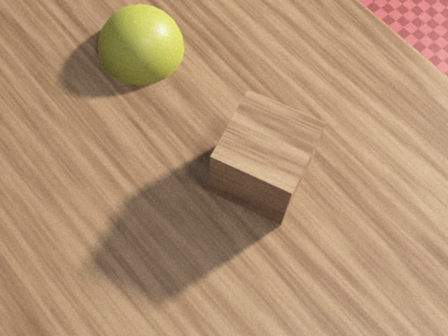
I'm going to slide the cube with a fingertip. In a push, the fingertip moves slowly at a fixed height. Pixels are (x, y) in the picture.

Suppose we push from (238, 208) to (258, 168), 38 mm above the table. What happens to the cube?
It slides along with almost no turn.
